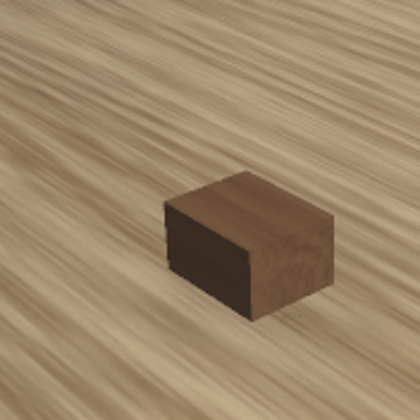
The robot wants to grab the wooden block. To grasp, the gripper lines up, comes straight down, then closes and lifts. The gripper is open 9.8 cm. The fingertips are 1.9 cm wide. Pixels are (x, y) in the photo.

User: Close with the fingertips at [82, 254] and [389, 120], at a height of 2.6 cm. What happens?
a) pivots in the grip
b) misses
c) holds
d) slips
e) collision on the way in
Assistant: b
